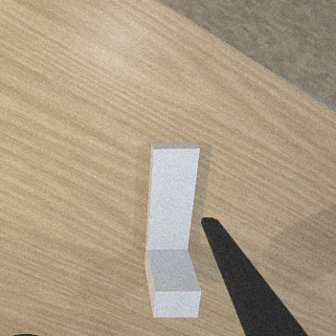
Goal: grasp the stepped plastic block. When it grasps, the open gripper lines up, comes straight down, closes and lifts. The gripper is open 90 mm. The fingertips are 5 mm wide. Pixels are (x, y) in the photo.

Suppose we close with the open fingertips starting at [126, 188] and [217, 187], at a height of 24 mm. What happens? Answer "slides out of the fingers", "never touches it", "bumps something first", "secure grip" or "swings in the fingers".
never touches it
